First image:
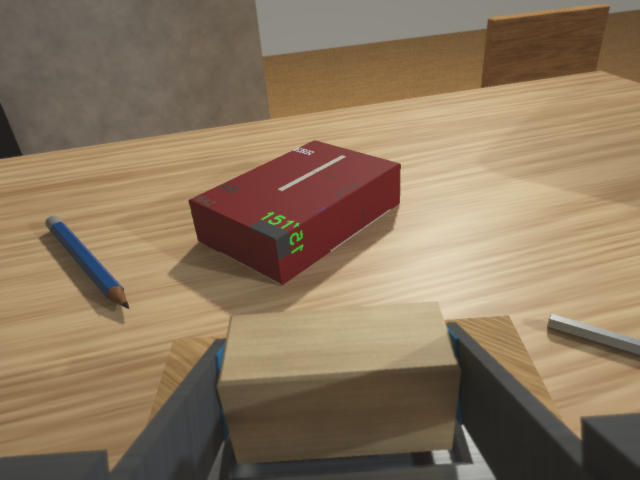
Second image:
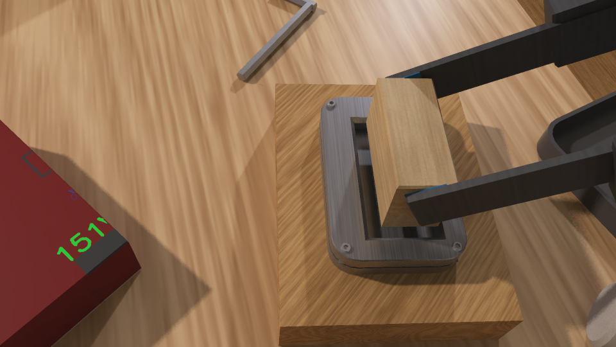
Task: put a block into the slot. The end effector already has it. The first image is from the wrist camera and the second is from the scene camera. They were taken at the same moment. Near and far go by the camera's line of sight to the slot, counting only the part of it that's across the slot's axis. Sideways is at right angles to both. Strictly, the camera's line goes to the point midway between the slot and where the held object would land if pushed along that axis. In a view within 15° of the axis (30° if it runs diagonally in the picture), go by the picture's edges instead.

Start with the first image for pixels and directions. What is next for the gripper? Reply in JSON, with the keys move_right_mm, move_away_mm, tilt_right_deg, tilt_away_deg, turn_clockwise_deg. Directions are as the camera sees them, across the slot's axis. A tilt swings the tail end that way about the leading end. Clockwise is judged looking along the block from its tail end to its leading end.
{"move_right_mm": 0.0, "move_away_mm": 1.9, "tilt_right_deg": 0, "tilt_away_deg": 0, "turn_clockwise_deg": 0}
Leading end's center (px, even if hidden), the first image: [341, 419]
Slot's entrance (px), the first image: [341, 417]
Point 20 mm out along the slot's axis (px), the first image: [338, 367]
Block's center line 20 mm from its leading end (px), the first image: [338, 369]
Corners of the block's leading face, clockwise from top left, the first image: [249, 394], [429, 382], [447, 448], [241, 462]
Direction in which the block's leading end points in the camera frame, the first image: [0.07, 0.84, 0.54]
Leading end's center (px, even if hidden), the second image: [399, 172]
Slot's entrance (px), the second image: [394, 173]
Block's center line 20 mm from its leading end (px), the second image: [409, 144]
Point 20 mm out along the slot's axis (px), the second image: [404, 146]
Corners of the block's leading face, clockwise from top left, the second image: [367, 124], [413, 125], [435, 225], [382, 226]
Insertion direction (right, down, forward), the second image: [-0.06, 0.56, 0.83]
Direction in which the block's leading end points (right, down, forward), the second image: [-0.06, 0.56, 0.83]
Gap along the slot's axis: 1.4 mm
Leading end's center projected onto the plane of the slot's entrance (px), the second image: [398, 173]
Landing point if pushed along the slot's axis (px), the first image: [342, 423]
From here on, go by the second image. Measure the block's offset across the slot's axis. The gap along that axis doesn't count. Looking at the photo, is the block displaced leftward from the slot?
No
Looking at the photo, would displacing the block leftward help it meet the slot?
Yes
